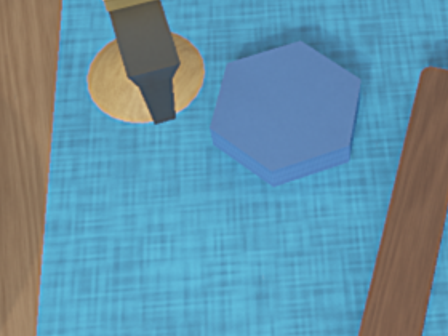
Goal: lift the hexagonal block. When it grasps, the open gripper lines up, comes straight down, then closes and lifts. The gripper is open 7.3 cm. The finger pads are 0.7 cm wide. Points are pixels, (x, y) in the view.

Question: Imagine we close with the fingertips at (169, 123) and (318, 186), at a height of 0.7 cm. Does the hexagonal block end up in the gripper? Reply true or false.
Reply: false
